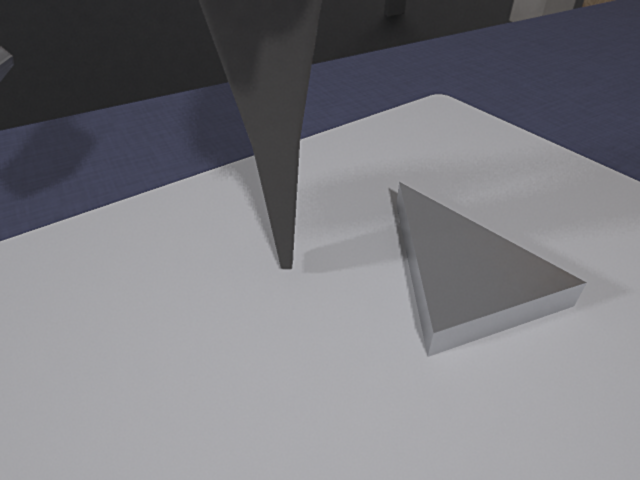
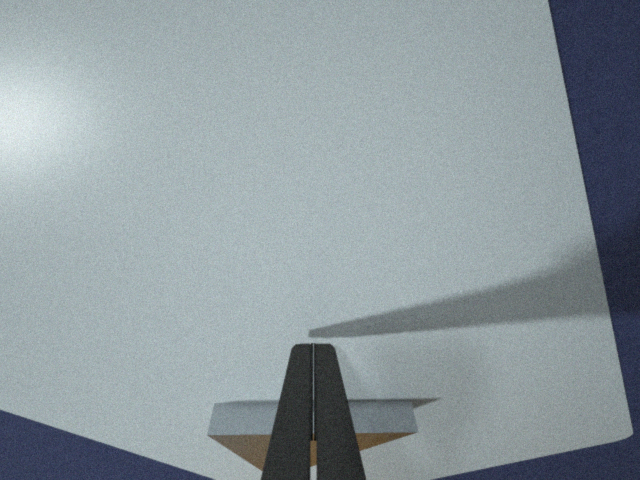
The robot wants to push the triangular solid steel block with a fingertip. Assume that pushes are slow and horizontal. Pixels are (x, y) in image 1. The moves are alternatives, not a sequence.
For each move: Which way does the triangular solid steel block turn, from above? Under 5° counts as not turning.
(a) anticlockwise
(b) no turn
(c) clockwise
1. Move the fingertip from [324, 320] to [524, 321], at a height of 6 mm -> a
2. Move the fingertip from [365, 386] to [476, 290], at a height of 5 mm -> a
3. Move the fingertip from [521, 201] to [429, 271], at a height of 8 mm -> a
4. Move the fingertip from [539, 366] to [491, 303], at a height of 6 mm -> b
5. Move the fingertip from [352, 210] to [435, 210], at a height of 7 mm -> c
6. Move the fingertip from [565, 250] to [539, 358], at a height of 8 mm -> c
